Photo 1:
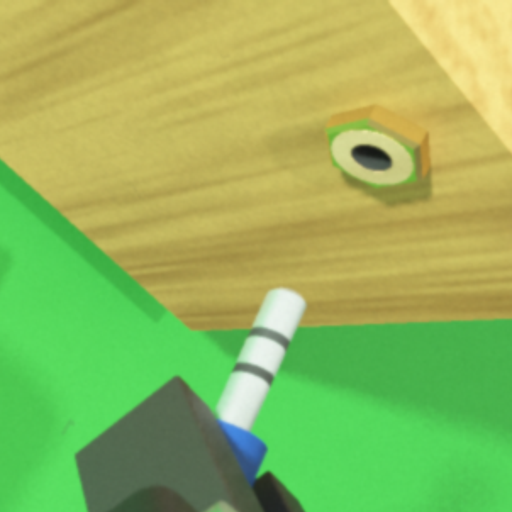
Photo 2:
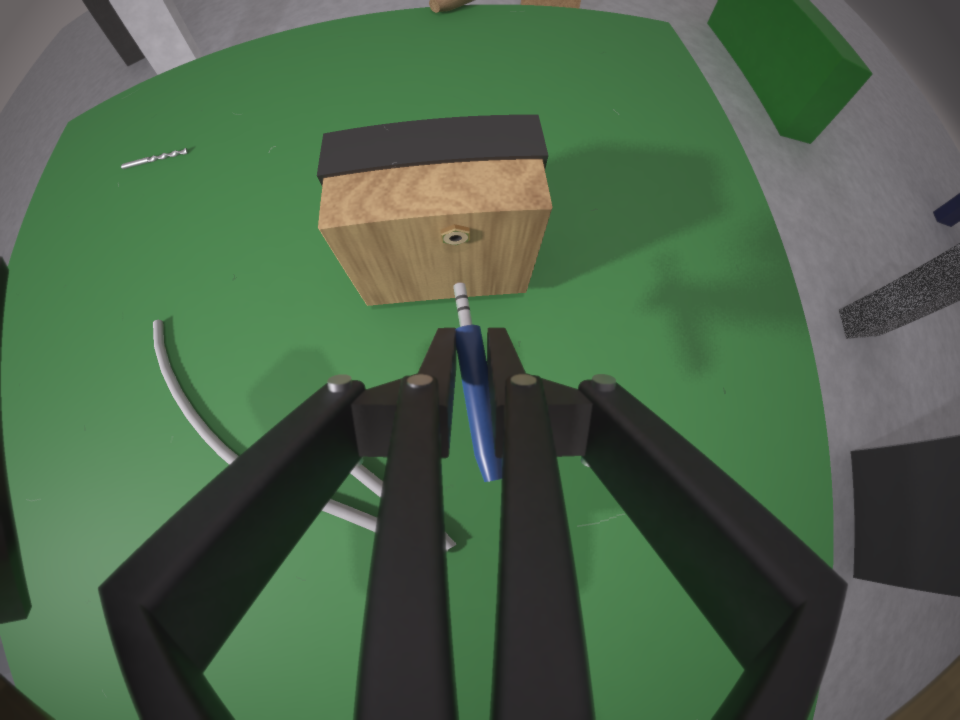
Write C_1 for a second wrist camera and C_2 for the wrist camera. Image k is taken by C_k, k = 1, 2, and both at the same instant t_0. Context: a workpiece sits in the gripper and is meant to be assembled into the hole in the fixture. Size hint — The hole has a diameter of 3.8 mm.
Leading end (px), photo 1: x=288, y=294
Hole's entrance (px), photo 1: x=371, y=157
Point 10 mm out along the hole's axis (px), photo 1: x=320, y=249
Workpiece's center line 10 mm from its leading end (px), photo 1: x=244, y=394
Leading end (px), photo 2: x=459, y=284
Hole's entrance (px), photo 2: x=455, y=238
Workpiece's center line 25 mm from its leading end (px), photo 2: x=473, y=368
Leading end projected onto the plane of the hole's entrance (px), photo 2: x=455, y=239
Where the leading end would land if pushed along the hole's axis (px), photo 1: x=364, y=159
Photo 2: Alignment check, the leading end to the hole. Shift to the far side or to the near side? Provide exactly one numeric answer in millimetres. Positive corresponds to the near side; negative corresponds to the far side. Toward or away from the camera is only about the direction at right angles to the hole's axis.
1
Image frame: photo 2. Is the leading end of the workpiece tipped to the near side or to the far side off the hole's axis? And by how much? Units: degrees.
1° to the far side
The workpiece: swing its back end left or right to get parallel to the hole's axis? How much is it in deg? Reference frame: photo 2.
5° left
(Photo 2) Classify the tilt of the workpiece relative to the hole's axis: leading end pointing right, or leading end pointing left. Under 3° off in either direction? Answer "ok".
Left
